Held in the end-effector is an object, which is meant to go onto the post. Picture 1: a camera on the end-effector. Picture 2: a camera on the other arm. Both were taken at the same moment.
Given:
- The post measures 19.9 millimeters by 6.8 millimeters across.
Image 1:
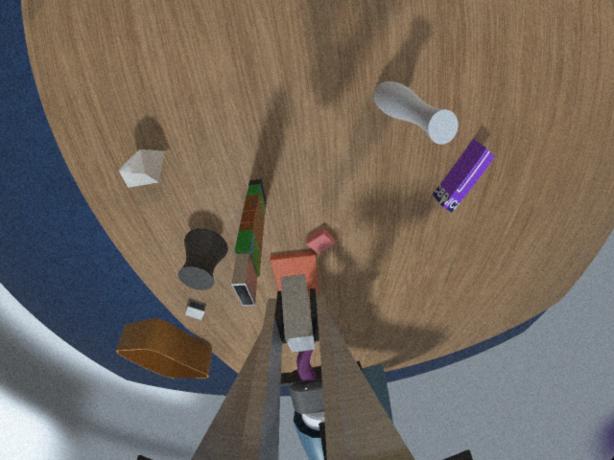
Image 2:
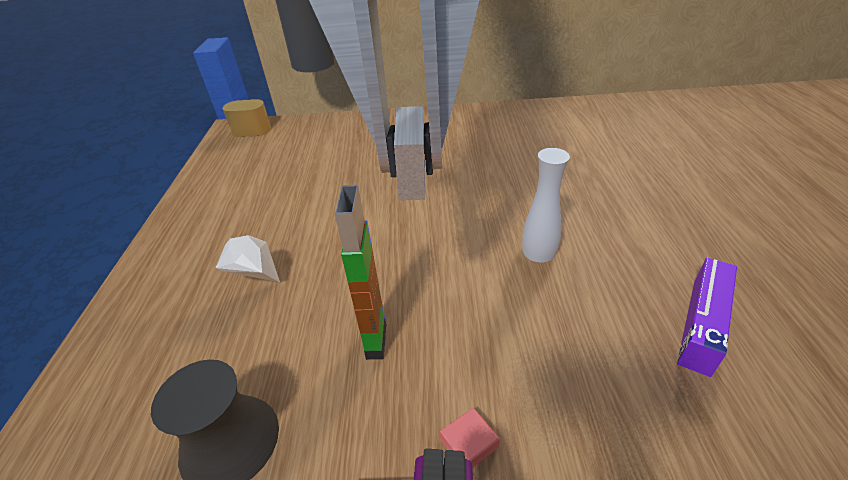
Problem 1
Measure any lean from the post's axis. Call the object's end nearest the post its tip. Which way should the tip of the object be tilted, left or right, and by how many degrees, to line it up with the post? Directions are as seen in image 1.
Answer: Right, 3.6 degrees
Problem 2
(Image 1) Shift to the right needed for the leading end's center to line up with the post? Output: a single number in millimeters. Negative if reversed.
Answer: -24
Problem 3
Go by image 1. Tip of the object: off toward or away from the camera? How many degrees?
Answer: Toward, 7.3°
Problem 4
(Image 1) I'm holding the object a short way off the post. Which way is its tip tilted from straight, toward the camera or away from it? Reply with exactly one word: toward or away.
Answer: toward
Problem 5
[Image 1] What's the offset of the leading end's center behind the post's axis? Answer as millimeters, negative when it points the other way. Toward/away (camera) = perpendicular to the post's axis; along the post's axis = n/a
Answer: -12
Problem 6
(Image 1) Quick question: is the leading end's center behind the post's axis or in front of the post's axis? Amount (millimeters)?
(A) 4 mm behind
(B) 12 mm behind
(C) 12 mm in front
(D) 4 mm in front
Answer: C
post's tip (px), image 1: (243, 295)
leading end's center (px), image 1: (295, 287)
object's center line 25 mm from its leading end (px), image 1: (301, 340)
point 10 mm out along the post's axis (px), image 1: (242, 312)
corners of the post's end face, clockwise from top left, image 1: (231, 284), (245, 283), (255, 305), (242, 306)
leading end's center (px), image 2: (412, 180)
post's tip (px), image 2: (346, 198)
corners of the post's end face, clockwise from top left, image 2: (341, 185), (358, 184), (352, 213), (334, 214)
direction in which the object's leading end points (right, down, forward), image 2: [0.02, 0.65, 0.76]
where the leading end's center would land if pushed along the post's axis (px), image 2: (412, 186)
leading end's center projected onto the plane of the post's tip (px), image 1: (295, 283)
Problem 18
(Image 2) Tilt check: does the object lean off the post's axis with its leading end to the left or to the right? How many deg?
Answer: left, 0.7°
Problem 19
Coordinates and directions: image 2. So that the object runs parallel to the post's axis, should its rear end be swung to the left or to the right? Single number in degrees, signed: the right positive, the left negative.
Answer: -0.7
